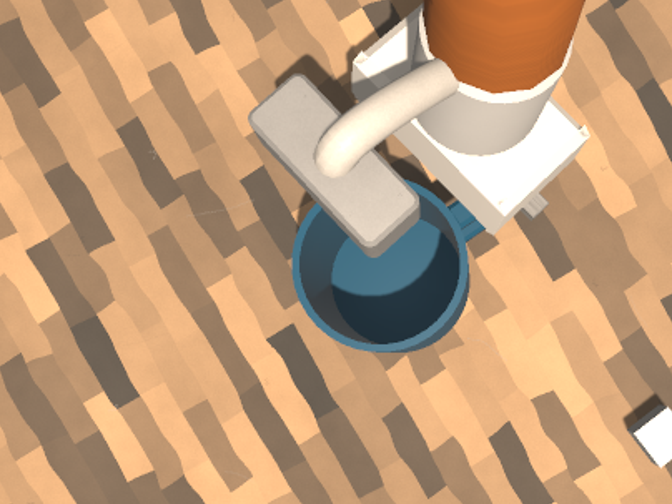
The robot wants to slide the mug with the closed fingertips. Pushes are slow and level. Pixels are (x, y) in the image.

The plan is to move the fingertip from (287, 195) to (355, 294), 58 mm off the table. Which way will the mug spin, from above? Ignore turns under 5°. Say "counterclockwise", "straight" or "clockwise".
counterclockwise
